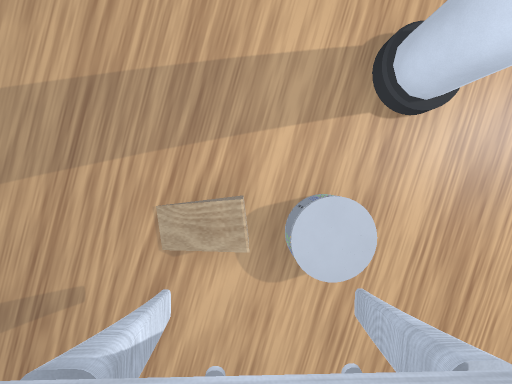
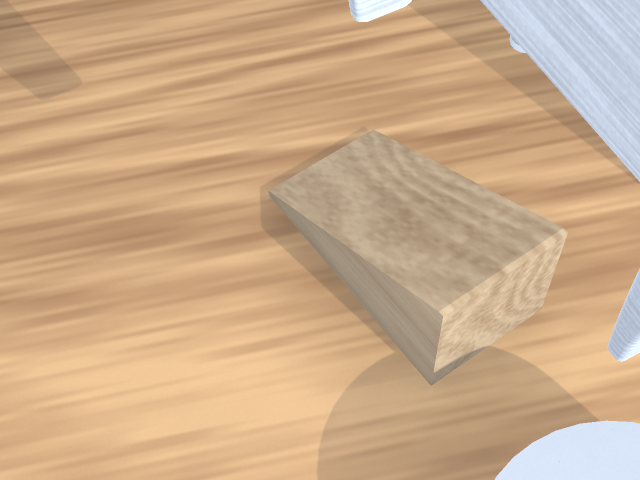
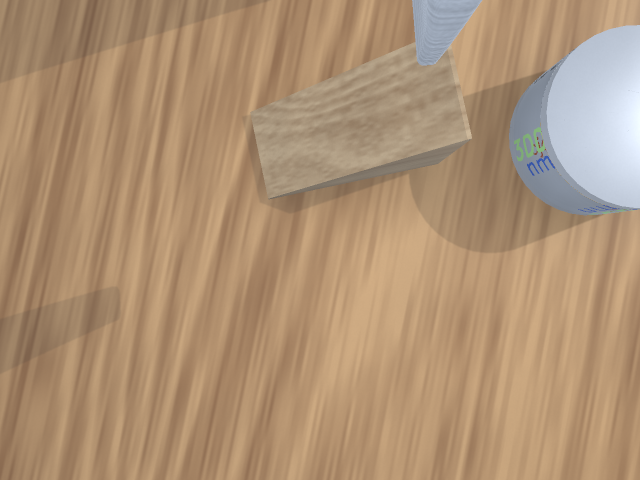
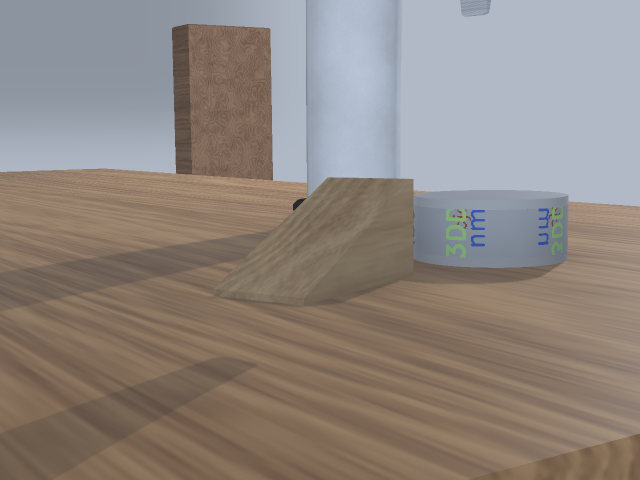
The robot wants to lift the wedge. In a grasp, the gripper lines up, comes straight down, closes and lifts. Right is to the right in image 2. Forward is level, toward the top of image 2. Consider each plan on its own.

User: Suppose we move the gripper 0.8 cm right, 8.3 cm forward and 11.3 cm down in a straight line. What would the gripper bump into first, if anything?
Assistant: The wedge

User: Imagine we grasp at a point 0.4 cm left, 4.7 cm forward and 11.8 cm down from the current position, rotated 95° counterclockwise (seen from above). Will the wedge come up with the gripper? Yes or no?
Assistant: Yes

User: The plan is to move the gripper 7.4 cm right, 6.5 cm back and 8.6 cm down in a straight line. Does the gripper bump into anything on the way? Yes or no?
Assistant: No

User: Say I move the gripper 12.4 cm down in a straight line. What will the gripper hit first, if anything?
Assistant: The can

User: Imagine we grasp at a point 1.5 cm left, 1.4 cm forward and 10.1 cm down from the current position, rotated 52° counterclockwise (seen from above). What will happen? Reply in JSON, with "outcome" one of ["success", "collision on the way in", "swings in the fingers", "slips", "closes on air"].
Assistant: {"outcome": "slips"}

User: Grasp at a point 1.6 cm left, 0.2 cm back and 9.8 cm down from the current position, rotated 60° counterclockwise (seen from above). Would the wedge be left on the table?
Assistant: Yes

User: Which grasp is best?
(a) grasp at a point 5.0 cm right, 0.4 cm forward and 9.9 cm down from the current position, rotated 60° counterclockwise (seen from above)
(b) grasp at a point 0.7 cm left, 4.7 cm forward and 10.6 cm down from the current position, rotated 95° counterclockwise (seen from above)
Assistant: (b)

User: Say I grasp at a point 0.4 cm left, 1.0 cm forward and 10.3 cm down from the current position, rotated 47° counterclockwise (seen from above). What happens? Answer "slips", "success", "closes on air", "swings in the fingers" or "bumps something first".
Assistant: slips

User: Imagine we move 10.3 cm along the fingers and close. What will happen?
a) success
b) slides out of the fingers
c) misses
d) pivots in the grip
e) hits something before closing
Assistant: e

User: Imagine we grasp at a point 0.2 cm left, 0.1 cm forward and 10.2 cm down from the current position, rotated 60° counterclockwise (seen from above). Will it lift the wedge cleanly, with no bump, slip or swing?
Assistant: No

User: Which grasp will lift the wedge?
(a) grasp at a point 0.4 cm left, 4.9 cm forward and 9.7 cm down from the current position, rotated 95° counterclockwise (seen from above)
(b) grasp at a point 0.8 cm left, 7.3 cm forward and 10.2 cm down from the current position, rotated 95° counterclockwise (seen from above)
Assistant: (a)

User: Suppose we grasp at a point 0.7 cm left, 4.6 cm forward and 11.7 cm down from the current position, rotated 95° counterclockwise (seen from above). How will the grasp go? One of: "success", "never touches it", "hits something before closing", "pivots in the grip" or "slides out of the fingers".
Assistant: success

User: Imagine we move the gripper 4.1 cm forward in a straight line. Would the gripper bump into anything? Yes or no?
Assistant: No

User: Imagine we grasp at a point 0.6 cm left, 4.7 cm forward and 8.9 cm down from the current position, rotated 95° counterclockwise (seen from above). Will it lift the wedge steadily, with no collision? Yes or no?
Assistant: No
